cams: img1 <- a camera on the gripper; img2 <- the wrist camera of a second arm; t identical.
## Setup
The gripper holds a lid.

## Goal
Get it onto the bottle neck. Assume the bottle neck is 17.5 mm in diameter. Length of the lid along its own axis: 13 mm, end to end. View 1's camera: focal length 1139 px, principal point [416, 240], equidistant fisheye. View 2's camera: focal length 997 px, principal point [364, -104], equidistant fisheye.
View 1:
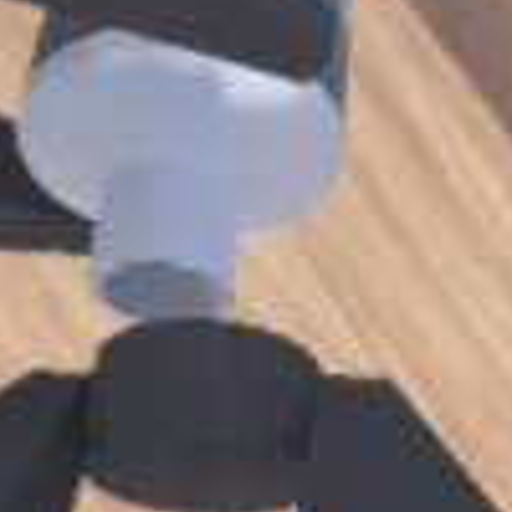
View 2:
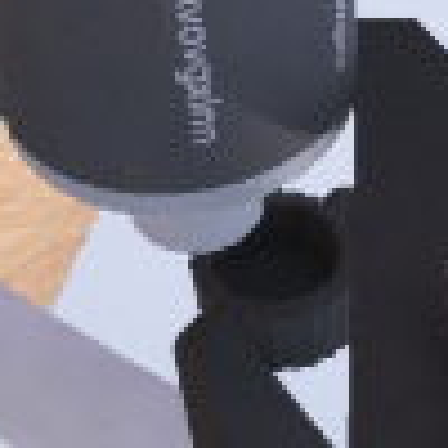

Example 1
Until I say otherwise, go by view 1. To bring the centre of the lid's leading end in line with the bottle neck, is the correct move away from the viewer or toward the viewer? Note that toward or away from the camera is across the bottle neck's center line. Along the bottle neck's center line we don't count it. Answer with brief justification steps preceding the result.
View 1: leading end at [208, 370], bottle neck at [159, 296]
View 2: leading end at [275, 250], bottle neck at [196, 205]
Let g be the gap along the axis, d the offset away from view 1's camera, and s the offset to the right in view 1
s ≈ 6.4 mm
In view 1 it looks 7.2 mm out along the axis: 0.89 g + 0.46 d - 0.01 s = 7.2
In view 2 it looks 9.9 mm across the axis (right is positive): -0.81 d + 0.58 s = 9.9
Solving: g = 12.1 mm, d = -7.6 mm
Answer: away
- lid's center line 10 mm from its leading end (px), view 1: [202, 457]
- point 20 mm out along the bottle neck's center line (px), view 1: [141, 456]
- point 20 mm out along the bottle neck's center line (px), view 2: [212, 300]
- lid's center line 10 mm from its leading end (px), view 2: [281, 294]
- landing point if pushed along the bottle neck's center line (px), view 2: [270, 191]
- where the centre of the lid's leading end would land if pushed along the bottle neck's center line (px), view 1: [218, 271]
